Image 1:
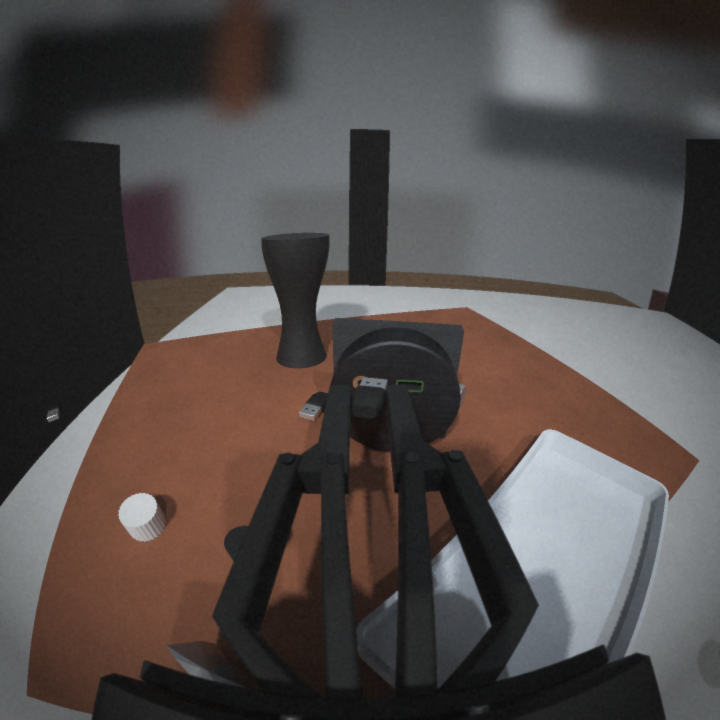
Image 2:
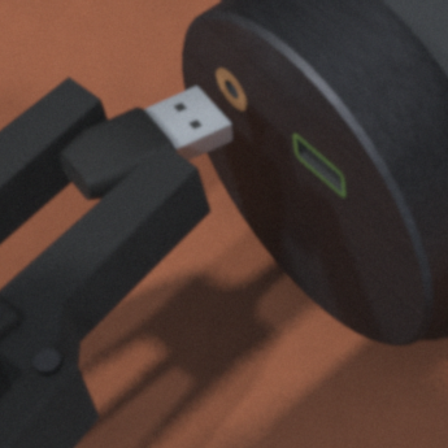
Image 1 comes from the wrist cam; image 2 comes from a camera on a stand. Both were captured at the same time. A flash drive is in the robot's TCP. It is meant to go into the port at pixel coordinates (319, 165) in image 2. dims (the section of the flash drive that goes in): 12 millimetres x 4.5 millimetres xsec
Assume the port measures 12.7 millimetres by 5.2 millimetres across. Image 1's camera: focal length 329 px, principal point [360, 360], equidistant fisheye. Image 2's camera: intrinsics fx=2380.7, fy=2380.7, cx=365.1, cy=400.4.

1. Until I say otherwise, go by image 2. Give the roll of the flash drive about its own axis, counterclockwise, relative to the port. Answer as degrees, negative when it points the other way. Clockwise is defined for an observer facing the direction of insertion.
1
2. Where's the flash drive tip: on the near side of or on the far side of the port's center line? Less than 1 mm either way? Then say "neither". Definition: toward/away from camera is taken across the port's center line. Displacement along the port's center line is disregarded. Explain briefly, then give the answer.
Image 2: tip at [215, 112], port at [319, 165]
Image 1: tip at [375, 382], port at [409, 386]
Let g be the gap along the axis, d the offset away from image 2's camera, and s the offset downward in image 2
s ≈ -18.3 mm
In image 2 it looks 10.3 mm out along the axis: 0.93 g + 0.38 d + 0.01 s = 10.3
In image 1 it looks -16.8 mm across the axis (right is positive): -0.71 d + 0.7 s = -16.8
Solving: g = 9.0 mm, d = 5.6 mm
Answer: Far side
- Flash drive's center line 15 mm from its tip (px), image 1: [369, 396]
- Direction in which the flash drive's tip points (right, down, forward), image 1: [0.20, -0.36, 0.91]
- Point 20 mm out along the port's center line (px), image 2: [233, 223]
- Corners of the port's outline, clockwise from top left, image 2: [296, 136], [340, 175], [342, 194], [298, 155]
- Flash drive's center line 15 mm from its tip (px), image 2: [143, 144]
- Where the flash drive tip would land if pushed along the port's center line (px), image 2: [254, 87]
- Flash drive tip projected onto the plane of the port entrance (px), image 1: [376, 373]
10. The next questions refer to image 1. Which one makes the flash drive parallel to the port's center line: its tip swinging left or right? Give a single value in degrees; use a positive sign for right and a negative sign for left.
-6
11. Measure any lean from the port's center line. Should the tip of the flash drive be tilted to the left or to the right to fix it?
The tip should be tilted to the left.
